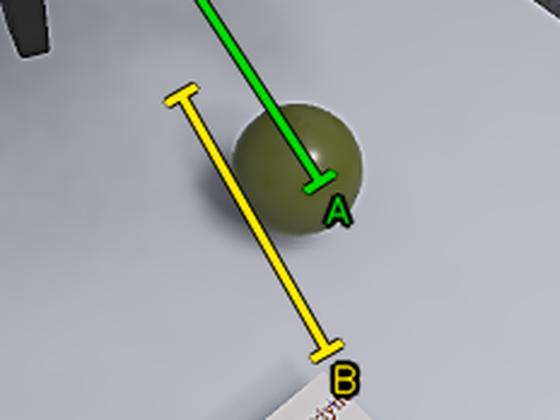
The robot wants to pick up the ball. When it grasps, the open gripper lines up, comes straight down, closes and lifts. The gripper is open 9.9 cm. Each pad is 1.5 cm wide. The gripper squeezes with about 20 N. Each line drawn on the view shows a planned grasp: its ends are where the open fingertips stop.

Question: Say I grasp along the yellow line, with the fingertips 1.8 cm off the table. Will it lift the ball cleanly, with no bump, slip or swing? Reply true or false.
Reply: false
